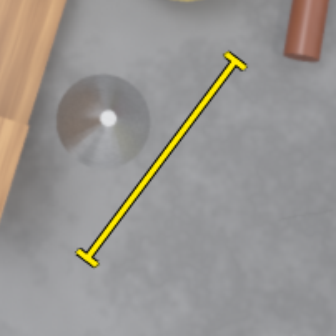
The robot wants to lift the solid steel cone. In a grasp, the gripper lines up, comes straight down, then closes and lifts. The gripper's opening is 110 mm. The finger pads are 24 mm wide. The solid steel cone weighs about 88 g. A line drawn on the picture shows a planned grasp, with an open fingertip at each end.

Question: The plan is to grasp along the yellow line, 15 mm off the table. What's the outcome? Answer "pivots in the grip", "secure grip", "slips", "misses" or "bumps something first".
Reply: misses
